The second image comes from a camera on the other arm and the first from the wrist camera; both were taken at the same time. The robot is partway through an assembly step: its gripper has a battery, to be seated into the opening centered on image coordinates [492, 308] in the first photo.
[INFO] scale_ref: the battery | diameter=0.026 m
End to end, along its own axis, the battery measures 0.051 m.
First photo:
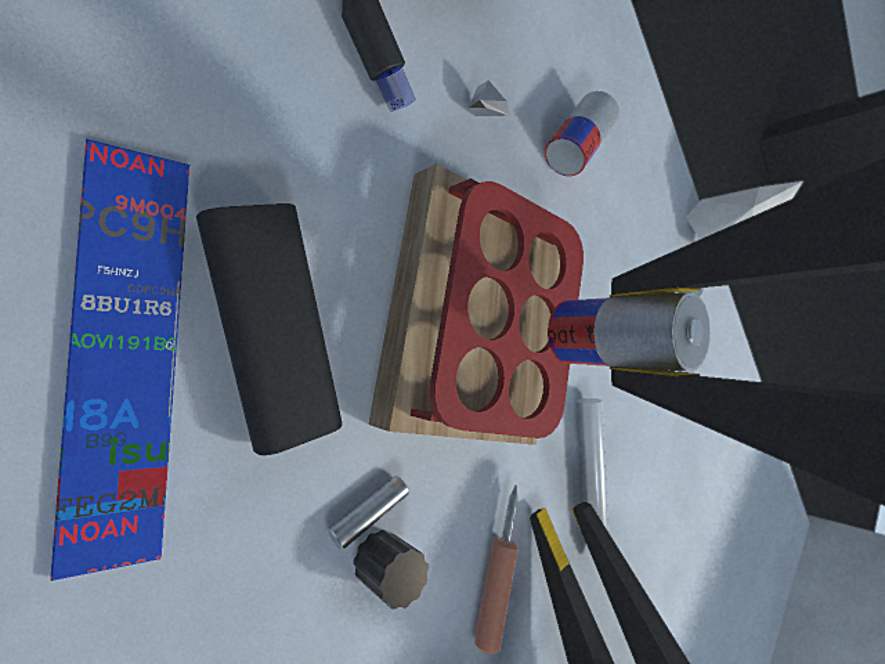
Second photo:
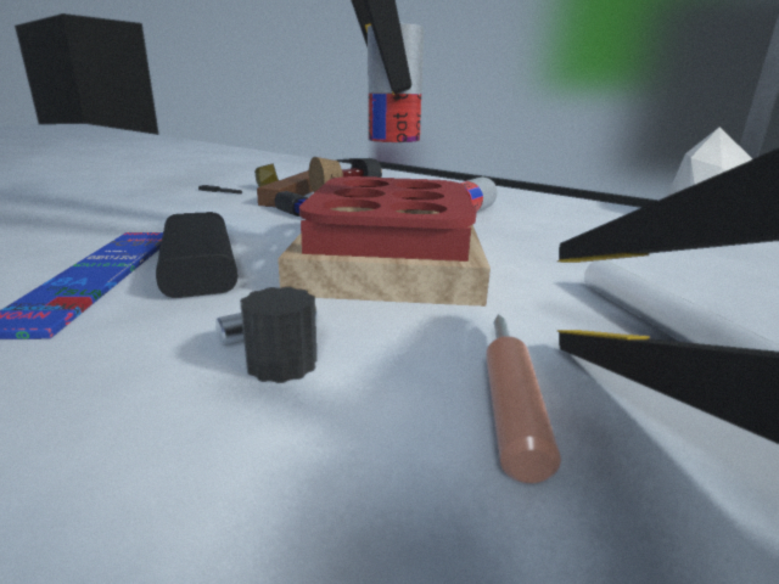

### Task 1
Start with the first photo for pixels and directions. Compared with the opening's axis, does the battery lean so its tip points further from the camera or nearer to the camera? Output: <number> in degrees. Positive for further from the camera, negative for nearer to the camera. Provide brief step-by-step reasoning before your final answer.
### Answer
Tip at [568, 331]
50 mm back along its center line: [692, 331]
If it were straight, that would be at [694, 332]
The difference has a component of 1.1 px nearer to the camera
At about 1.44 px/mm, that's 1.1 / 1.44 = 0.8 mm
Its back end leans asin(0.8 / 50) = 1° that way, so its tip points further from the camera
Final answer: 1

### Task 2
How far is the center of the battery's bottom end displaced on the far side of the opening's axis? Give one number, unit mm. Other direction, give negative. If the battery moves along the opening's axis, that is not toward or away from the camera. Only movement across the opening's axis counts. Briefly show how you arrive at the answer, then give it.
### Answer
The first photo: tip at [568, 331], opening at [492, 308]
The second photo: tip at [394, 140], opening at [359, 192]
Let g be the gap along the axis, d the offset away from the first photo's camera, and s the offset downward in the first photo
s ≈ 10.9 mm
In the first photo it looks 30.5 mm out along the axis: 0.69 g + 0.72 d - 0.03 s = 30.5
In the second photo it looks 25.9 mm out along the axis: 0.98 g + 0.02 d - 0.18 s = 25.9
Solving: g = 28.1 mm, d = 15.9 mm
Final answer: 15.9
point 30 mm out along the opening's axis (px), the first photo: [545, 305]
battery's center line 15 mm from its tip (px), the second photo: [394, 108]
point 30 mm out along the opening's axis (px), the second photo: [359, 134]
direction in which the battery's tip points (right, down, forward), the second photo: [-0.01, 0.92, 0.39]
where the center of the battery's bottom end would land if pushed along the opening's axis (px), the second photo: [392, 196]
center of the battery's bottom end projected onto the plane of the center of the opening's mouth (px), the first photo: [518, 331]
